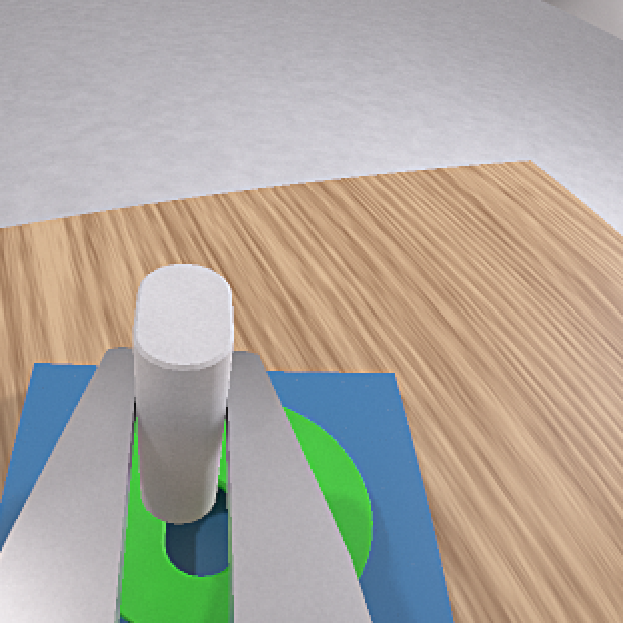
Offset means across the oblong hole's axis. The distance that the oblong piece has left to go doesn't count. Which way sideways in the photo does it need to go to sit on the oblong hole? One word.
right
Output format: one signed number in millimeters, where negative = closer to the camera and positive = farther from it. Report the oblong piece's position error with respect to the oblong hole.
-1.1
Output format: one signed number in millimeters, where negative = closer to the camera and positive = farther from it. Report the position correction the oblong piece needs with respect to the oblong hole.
1.1
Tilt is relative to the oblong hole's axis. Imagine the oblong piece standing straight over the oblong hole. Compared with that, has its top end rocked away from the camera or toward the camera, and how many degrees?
Away from the camera, 2 degrees.
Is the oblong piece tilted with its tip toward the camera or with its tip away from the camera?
It's tilted 2° with its tip toward the camera.
